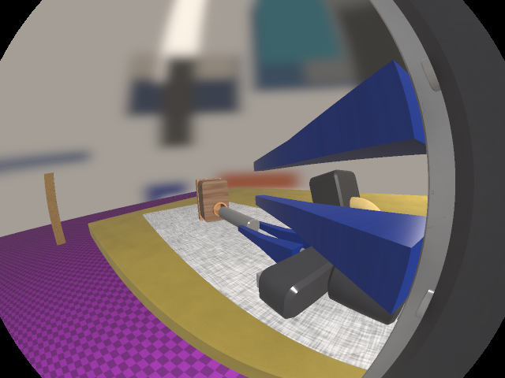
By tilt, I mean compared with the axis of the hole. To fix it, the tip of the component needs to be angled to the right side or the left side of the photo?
It needs to be angled to the right side.
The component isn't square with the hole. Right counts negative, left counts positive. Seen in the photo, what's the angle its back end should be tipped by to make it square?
5°
